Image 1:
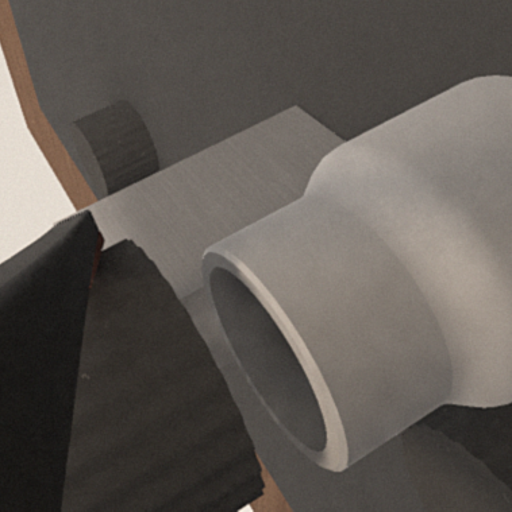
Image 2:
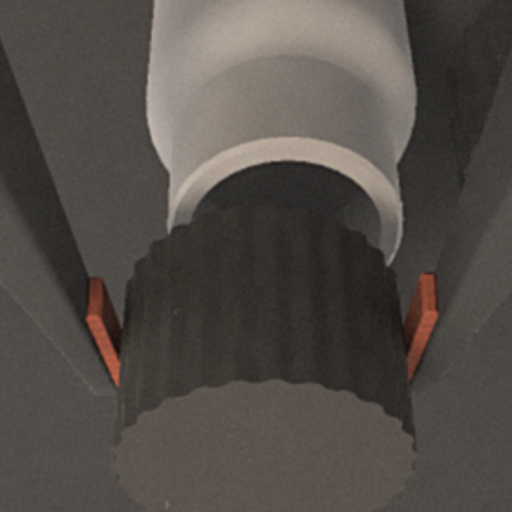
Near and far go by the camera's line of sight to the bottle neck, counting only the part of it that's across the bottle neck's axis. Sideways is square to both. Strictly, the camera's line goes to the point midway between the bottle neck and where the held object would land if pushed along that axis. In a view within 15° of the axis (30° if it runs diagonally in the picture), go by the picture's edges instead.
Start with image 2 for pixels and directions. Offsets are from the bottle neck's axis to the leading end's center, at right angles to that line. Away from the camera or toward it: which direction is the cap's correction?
Toward the camera.
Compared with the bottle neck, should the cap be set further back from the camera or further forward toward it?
Further forward
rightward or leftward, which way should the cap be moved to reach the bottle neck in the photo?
rightward
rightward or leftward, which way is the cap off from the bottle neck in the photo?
leftward
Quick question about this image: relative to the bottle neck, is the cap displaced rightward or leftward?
It's displaced leftward.
